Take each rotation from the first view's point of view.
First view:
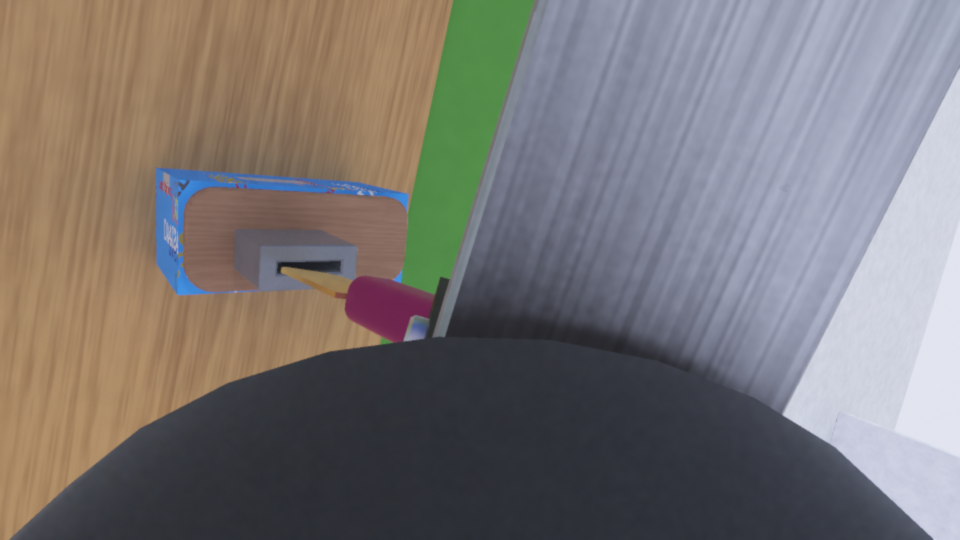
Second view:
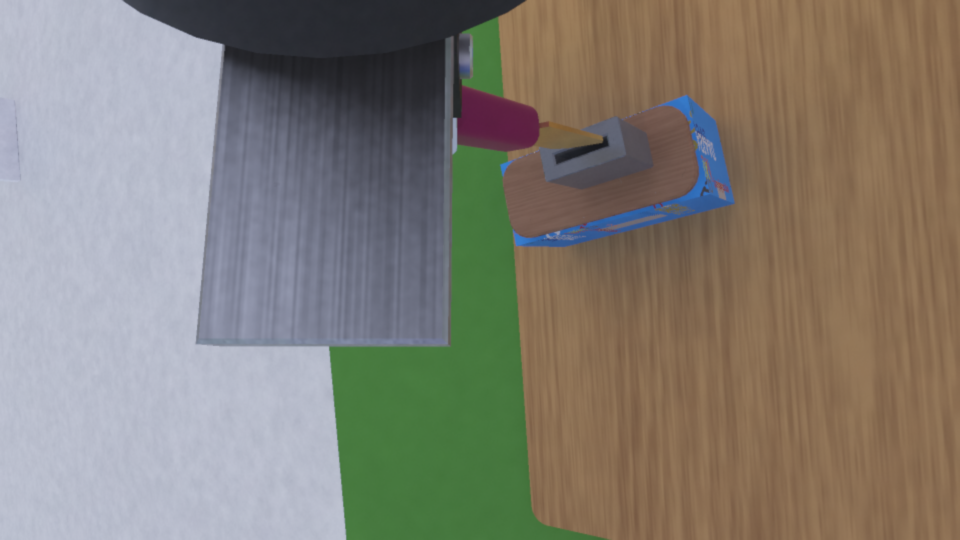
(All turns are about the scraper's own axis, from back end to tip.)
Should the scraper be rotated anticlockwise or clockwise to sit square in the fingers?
anticlockwise
